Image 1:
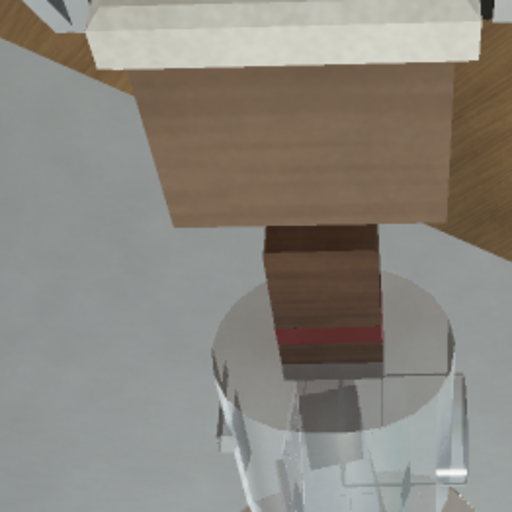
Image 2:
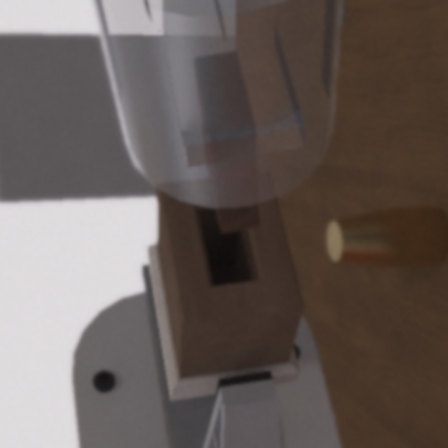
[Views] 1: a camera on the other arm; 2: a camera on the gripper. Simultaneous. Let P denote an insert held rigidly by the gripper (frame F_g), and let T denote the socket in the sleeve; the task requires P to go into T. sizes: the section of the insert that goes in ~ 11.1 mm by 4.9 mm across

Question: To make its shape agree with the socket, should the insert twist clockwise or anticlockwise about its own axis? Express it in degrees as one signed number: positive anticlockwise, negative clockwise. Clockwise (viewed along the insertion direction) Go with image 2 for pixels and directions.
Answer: 0
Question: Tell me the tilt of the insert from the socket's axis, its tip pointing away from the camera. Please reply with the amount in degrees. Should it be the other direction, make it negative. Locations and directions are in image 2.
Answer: 1
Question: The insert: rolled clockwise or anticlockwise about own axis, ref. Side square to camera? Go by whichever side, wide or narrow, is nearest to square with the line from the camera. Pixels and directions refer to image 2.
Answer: anticlockwise
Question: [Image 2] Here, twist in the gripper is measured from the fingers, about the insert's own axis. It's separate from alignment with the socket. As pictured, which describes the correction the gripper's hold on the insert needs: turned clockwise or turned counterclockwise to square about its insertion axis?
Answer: It needs to be turned clockwise.
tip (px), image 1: [320, 234]
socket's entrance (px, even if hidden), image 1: [312, 154]
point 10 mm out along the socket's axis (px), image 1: [320, 225]
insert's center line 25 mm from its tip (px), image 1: [337, 385]
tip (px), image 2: [232, 196]
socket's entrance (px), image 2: [228, 241]
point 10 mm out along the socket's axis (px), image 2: [232, 201]
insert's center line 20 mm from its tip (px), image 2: [224, 94]
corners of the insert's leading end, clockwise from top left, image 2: [207, 167], [242, 161], [258, 227], [222, 233]
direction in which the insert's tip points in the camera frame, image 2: [0.01, 0.51, 0.86]
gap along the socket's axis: 11 mm
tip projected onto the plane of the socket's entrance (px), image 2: [227, 242]
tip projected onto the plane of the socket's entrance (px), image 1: [311, 154]
